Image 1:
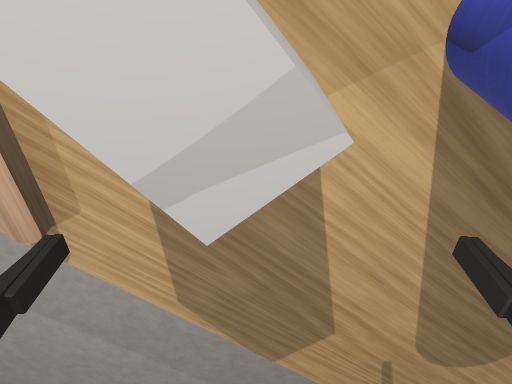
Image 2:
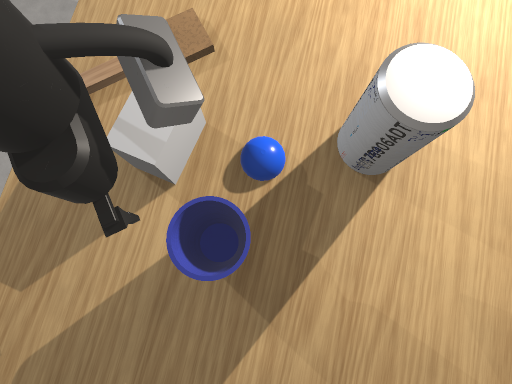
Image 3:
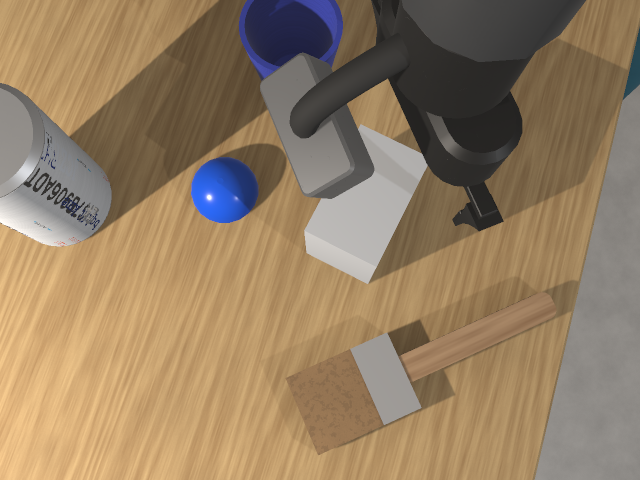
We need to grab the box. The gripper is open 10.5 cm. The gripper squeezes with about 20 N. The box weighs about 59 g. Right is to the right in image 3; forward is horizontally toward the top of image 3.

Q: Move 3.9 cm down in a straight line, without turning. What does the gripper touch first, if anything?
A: Nothing
